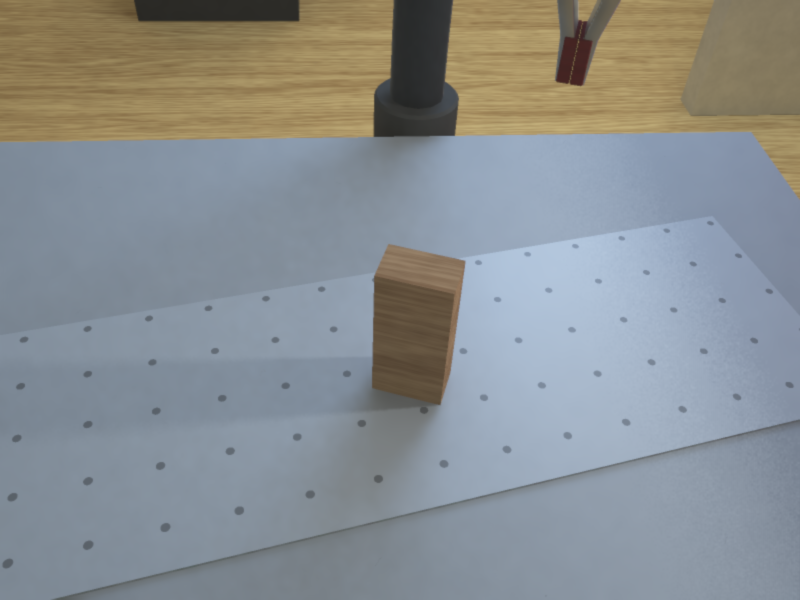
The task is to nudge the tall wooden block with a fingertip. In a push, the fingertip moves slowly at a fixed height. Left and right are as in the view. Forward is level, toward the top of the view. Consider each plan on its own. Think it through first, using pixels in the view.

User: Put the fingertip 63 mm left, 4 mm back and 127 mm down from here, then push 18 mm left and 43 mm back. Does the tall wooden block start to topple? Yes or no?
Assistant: Center of mass: (415, 328)
Path: (444, 242) to (419, 285)
The push is 99 mm up, and the edge of the base is 16 mm past the center of mass.
Tipping takes table friction over about 0.2, and most tables have more.
Answer: Yes

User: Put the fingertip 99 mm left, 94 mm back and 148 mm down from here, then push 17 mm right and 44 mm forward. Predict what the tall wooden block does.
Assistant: Center of mass: (415, 328)
Path: (390, 361) to (416, 311)
The push is 78 mm up, and the edge of the base is 16 mm past the center of mass.
Tipping takes table friction over about 0.2, and most tables have more.
Answer: It starts to tip over.

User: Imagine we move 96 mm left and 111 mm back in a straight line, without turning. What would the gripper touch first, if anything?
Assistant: Path of the gripper's tip: (571, 74) to (405, 188)
Height above the table: 226 mm to 226 mm
Nothing is in the way.
Answer: Nothing

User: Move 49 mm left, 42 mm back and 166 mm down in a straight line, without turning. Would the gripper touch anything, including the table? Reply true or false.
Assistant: Path of the gripper's tip: (571, 74) to (461, 323)
Height above the table: 226 mm to 59 mm
After 147 mm, a finger hits the tall wooden block at (465, 260).
Answer: true
